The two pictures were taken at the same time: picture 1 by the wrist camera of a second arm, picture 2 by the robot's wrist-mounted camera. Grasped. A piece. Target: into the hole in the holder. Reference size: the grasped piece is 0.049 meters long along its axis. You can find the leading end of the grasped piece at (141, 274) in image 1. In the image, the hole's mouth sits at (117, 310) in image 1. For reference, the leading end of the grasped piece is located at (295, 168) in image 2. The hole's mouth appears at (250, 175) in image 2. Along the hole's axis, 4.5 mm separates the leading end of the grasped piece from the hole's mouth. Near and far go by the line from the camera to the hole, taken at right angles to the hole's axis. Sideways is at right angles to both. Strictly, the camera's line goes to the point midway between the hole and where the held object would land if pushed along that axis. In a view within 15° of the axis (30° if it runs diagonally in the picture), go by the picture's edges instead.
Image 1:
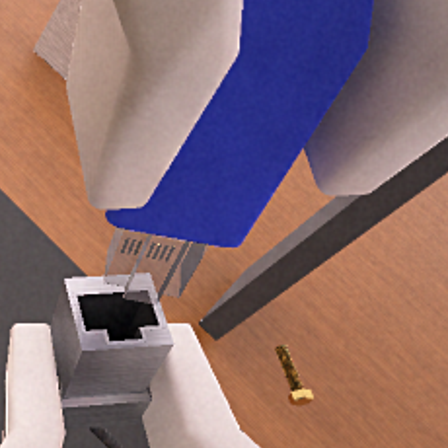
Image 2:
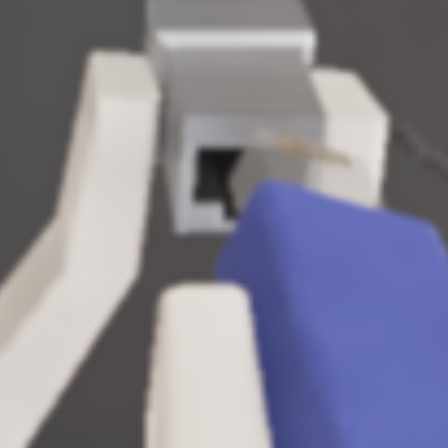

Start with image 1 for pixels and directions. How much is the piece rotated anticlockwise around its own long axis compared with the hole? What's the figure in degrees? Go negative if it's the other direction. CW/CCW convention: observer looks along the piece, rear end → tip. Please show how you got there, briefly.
Across its tip, its midline runs from (105, 267) to (179, 282)
Matched to the hole, that would run from (105, 277) to (177, 272)
So it's rolled about 19° clockwise
=> -19
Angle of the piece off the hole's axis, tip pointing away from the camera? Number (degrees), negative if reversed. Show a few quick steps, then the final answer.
If it were straight, the piece would be seen about 41° from end-on
It's seen about 41° from end-on
Its rear end leans 41 - 41 = 0°
=> 0
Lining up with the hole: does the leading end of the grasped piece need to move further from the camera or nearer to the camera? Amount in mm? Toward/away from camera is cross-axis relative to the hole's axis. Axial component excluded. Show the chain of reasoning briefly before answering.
Image 1: tip at (141, 274), hole at (117, 310)
Image 2: tip at (295, 168), hole at (250, 175)
Let g be the gap along the axis, d the offset away from image 1's camera, and s the offset to the right in image 1
s ≈ 1.2 mm
In image 1 it looks 6.6 mm out along the axis: 0.61 g + 0.79 d - 0.01 s = 6.6
In image 2 it looks 0.6 mm out along the axis: 0.53 g - 0.53 d + 0.66 s = 0.6
Solving: g = 4.5 mm, d = 4.9 mm
=> nearer, 4.9 mm
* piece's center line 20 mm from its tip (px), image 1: (185, 181)
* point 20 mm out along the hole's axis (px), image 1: (154, 226)
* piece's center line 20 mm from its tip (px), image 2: (334, 281)
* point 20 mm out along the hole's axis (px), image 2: (280, 284)
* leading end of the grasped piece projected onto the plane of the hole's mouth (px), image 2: (288, 146)
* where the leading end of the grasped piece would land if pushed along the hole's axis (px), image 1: (134, 291)
